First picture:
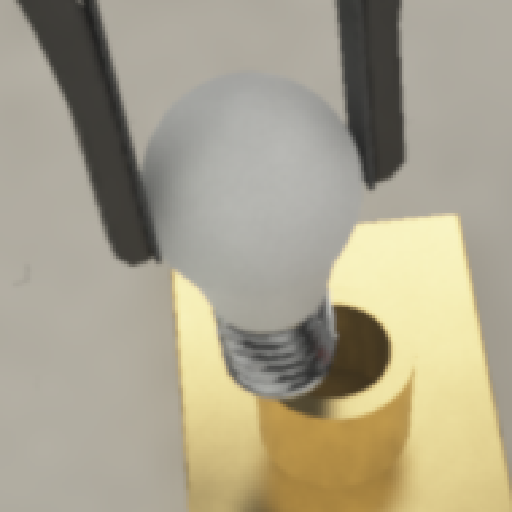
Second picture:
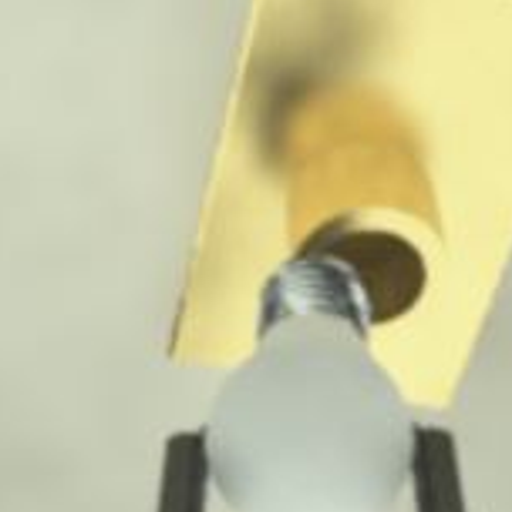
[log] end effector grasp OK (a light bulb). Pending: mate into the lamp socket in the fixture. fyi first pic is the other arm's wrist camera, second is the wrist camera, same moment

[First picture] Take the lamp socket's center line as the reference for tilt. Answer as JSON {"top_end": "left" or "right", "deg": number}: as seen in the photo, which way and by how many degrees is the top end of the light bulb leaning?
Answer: {"top_end": "left", "deg": 3}

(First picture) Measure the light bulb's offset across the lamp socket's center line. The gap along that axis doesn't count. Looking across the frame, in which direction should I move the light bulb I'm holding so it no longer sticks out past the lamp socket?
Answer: To the right.

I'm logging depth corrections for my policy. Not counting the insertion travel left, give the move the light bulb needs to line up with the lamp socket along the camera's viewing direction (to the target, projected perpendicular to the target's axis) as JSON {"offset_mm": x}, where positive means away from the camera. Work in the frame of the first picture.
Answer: {"offset_mm": 2.9}

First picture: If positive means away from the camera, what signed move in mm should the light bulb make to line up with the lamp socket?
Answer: +2.9 mm
